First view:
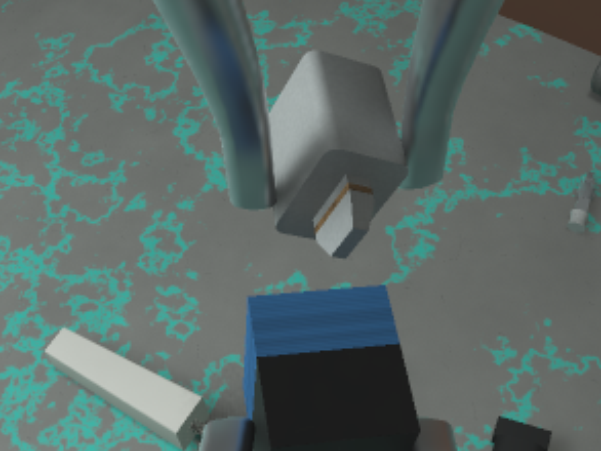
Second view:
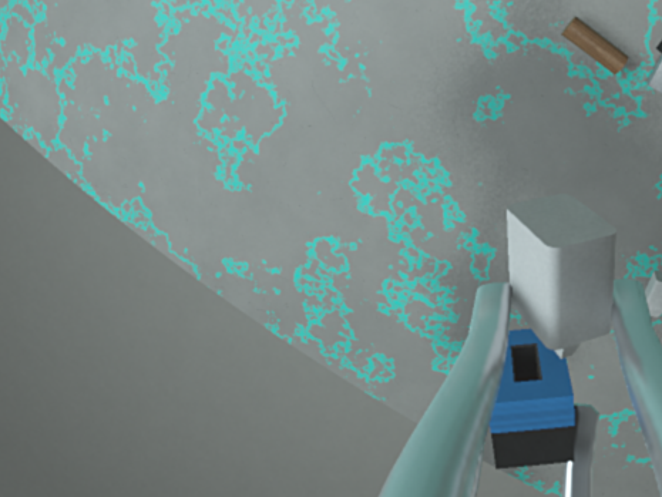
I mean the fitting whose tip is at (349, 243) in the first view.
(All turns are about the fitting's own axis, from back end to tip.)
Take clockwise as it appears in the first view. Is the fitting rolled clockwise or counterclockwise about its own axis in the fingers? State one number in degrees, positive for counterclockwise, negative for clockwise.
-26.7
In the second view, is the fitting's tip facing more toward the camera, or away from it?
Away
